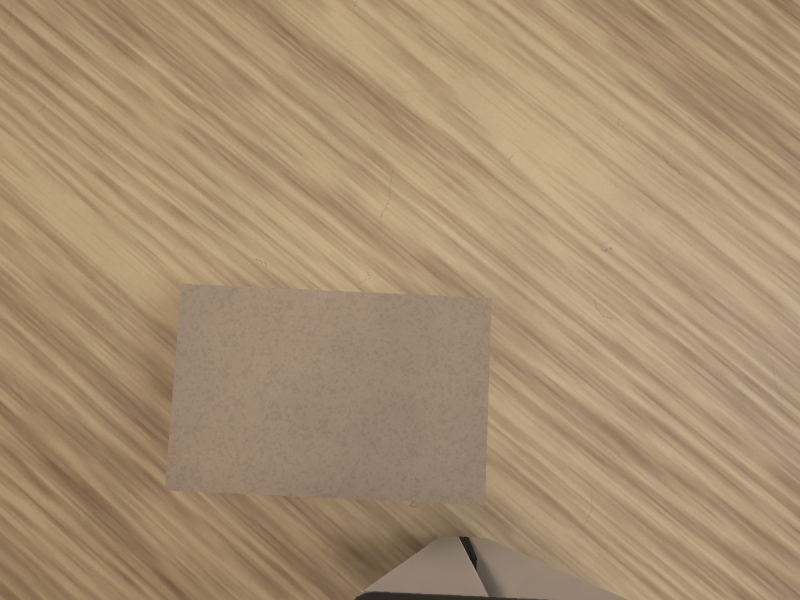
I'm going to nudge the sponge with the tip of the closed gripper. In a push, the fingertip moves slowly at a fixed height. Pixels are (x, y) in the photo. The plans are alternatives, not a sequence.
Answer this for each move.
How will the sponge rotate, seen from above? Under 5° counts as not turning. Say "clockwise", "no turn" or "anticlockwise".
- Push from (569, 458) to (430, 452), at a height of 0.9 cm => clockwise
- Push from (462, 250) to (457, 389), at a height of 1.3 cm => clockwise
